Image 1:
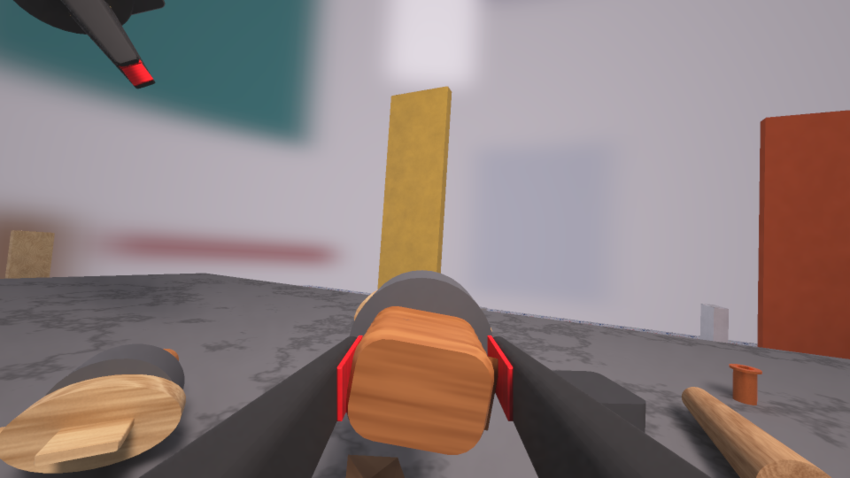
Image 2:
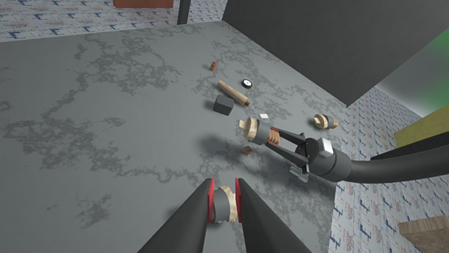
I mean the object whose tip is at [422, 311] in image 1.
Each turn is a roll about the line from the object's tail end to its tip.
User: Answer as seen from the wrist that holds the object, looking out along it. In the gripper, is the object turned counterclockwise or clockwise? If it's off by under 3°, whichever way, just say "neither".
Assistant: clockwise
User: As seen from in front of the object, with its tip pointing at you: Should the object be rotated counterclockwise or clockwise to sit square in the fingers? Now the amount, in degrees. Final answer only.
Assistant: clockwise, 10°
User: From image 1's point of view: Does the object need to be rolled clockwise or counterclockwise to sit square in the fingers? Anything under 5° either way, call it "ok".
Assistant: counterclockwise
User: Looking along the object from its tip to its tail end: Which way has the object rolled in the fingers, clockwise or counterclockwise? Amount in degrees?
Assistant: counterclockwise, 10°
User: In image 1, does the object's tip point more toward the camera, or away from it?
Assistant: away
